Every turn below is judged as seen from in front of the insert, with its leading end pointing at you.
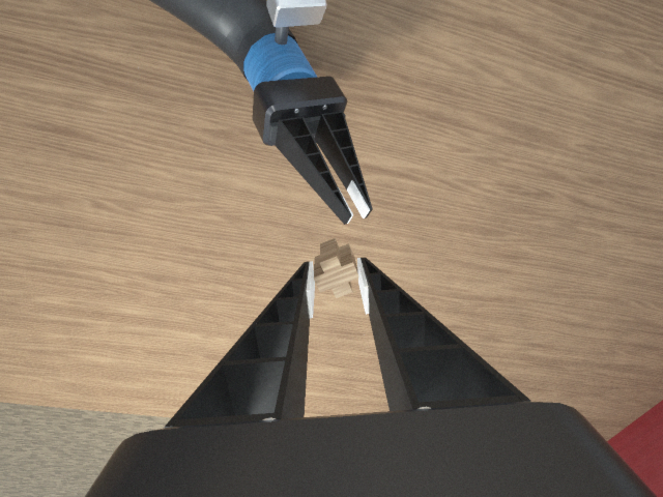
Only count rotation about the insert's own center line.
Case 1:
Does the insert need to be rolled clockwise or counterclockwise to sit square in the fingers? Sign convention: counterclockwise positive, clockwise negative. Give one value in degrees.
+18.1

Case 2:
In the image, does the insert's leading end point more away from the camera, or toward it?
away

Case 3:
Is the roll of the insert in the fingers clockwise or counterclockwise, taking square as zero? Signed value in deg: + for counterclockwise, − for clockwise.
-18.1
